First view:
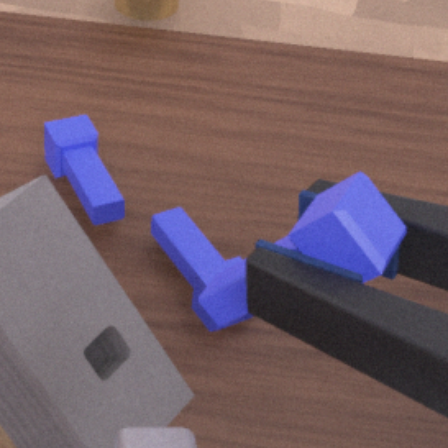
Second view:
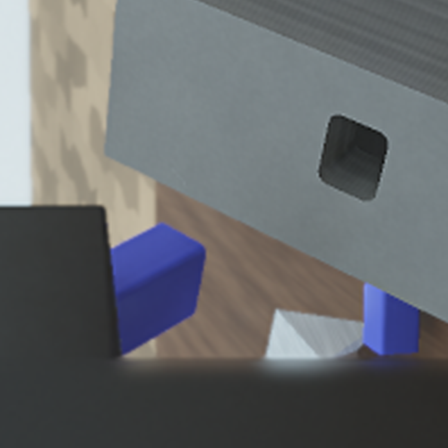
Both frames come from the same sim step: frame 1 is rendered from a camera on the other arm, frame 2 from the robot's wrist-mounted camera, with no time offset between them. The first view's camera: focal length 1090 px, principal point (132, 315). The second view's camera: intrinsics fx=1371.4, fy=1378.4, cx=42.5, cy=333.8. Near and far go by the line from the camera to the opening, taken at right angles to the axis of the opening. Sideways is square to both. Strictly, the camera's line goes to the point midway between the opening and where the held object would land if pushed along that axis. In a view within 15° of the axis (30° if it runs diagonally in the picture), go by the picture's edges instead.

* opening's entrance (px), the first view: (107, 352)
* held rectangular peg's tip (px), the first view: (219, 299)
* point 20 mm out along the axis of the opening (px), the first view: (182, 333)
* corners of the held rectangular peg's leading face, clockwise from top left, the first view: (218, 271), (241, 300), (220, 328), (196, 299)
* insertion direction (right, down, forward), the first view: [-0.60, 0.18, 0.78]
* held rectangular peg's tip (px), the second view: (175, 269)
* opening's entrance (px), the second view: (352, 158)
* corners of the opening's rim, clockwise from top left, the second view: (331, 110), (391, 136), (373, 205), (316, 179)
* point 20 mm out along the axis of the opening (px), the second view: (249, 255)
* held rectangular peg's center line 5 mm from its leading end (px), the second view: (140, 289)
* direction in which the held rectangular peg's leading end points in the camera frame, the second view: [0.68, -0.37, 0.63]
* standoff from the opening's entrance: 28.8 mm
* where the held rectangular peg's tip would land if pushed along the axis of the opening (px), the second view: (333, 127)
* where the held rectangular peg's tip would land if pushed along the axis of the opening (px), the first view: (108, 331)

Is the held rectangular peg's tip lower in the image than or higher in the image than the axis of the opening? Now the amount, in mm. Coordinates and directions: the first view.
3.5 mm higher

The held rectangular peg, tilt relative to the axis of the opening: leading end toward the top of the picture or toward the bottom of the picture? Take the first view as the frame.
down

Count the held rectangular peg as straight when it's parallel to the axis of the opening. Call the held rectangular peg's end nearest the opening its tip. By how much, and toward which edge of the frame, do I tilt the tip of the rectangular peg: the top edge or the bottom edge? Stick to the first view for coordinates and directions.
8.7° toward the top edge

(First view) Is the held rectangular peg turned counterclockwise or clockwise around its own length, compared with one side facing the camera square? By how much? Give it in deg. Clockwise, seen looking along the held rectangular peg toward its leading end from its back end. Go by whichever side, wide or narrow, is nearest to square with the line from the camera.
17.7° counterclockwise

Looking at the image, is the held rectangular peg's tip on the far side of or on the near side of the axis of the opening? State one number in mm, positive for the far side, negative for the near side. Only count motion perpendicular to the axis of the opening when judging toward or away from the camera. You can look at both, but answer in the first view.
1.3

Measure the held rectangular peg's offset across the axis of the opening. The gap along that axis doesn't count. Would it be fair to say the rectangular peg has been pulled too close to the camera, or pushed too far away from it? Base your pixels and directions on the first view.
pushed

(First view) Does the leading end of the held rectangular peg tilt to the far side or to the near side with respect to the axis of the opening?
near side

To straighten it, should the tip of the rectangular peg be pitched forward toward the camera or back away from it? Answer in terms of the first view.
The tip should be pitched back away from the camera.
